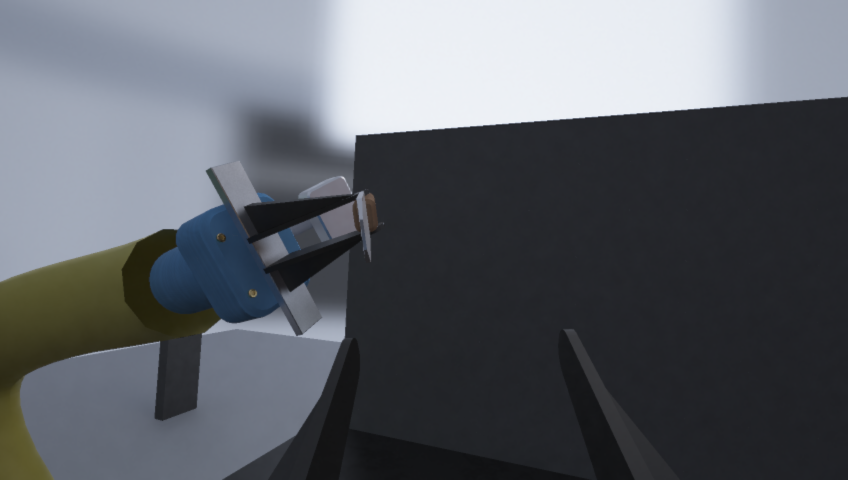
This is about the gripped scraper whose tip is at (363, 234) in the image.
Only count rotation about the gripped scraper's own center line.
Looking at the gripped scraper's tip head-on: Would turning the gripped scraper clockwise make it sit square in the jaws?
no

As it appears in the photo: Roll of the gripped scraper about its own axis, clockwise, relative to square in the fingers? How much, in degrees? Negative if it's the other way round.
+17

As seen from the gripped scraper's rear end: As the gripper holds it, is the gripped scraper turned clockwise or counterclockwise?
counterclockwise
